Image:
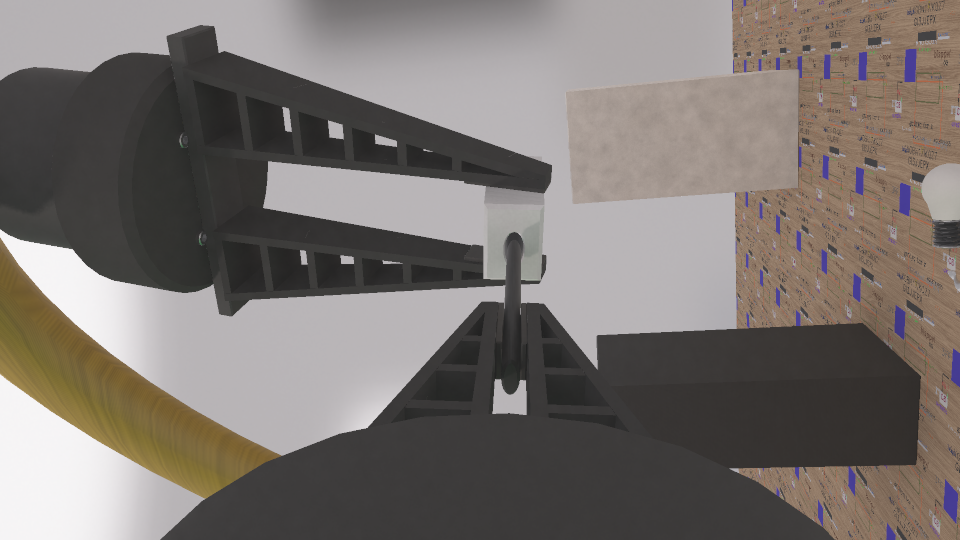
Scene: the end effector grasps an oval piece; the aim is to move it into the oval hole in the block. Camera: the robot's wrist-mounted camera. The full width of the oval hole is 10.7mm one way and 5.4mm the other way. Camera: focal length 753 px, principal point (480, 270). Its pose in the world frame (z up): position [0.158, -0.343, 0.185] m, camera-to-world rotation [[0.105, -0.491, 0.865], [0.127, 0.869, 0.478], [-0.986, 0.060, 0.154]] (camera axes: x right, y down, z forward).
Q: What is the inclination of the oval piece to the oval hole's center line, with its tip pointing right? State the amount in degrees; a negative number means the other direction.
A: 0.0

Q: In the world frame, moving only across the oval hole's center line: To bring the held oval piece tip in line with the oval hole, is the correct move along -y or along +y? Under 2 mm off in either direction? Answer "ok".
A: ok

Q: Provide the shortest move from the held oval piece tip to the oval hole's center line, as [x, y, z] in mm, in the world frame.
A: [0.0, 0.0, 0.0]

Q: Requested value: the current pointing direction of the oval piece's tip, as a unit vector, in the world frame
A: [1.00, 0.00, 0.05]

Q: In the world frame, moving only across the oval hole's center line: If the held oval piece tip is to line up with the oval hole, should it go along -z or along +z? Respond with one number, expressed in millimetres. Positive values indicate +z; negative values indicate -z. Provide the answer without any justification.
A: 0.0
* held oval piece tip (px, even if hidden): (514, 253)
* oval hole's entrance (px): (514, 249)
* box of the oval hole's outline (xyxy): [504, 233, 523, 266]
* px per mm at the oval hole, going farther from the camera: 3.2
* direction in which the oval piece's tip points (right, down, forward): [0.05, -0.49, 0.87]
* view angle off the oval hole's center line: 27.7°
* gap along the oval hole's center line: 2.4 mm
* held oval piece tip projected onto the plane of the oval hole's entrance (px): (514, 249)
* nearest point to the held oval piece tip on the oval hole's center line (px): (514, 253)
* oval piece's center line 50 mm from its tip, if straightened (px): (511, 360)
